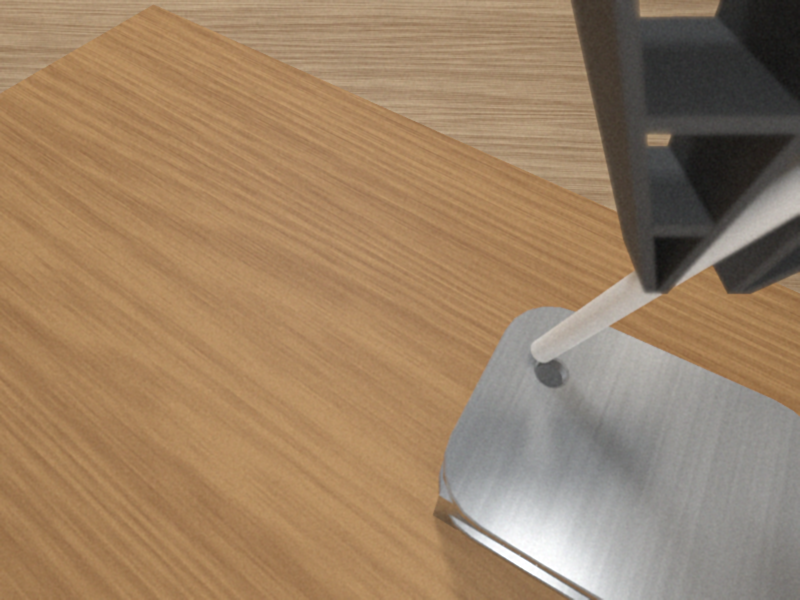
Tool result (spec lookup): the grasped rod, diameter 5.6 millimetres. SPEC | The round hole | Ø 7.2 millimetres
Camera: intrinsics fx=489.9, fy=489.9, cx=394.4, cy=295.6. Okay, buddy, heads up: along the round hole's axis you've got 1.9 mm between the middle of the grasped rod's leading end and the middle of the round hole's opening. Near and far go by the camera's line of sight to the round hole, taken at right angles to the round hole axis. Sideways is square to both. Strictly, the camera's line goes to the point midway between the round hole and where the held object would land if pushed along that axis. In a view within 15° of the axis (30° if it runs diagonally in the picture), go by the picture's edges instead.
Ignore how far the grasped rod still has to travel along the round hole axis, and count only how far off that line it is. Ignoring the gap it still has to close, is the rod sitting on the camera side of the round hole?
No
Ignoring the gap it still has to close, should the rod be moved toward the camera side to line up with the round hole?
Yes
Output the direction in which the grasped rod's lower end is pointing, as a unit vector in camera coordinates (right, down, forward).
[-0.19, 0.40, 0.90]
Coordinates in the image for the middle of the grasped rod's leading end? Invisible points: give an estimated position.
(540, 351)
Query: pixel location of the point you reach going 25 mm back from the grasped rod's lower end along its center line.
(600, 312)
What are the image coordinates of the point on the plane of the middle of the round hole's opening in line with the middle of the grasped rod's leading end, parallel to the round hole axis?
(539, 355)
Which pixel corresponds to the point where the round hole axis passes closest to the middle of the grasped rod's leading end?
(553, 368)
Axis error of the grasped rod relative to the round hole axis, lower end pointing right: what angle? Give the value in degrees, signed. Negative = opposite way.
-14
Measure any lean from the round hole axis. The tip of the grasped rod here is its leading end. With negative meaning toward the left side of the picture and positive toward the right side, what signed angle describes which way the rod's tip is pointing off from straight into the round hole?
-14°
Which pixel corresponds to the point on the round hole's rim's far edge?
(558, 360)
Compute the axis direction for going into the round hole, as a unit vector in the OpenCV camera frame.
[0.02, 0.52, 0.85]
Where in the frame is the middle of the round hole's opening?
(551, 371)
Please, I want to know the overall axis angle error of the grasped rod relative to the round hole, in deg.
14
